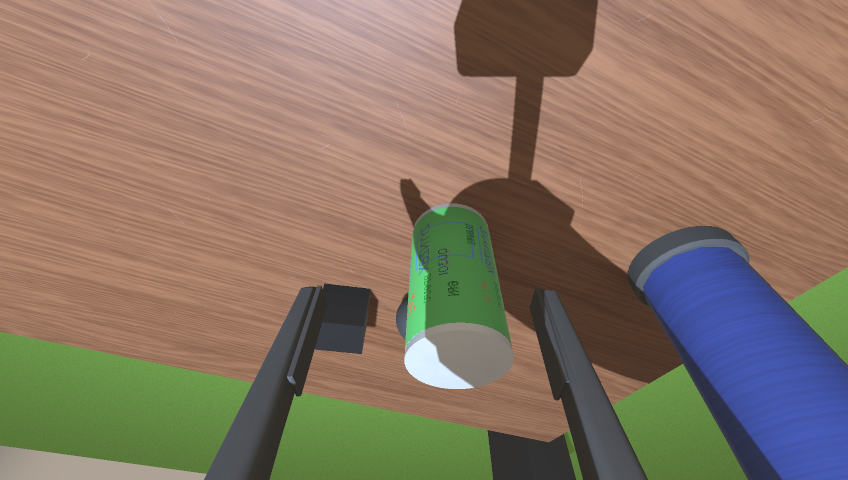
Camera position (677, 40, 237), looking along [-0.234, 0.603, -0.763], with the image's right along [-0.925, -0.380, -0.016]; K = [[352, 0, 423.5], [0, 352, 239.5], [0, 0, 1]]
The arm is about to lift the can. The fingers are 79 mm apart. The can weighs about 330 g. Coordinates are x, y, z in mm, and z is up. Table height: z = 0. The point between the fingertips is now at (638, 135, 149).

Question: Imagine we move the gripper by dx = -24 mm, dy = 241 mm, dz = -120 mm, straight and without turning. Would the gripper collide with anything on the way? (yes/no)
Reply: yes

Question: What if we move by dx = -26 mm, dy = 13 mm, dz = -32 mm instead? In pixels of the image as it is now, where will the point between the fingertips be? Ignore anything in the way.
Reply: (466, 275)

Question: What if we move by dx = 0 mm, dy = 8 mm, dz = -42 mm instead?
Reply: (422, 238)

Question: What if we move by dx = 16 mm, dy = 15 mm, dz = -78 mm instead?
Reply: (392, 199)

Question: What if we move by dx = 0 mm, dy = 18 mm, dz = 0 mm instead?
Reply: (411, 322)

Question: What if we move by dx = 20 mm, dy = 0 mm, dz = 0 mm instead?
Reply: (377, 282)

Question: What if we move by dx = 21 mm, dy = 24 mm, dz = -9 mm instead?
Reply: (361, 300)

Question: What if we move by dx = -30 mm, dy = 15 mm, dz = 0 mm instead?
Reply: (479, 335)
